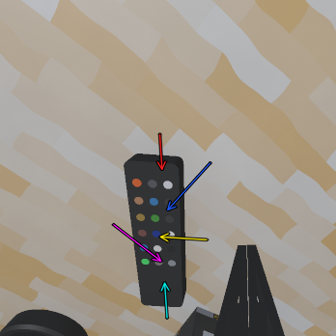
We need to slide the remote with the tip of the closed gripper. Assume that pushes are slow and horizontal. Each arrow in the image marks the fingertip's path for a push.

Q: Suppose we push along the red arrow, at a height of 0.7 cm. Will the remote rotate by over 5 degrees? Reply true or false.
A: false

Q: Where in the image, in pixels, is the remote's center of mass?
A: (160, 238)

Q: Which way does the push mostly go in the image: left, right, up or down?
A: down

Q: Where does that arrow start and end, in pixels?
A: From (159, 134) to (161, 169)
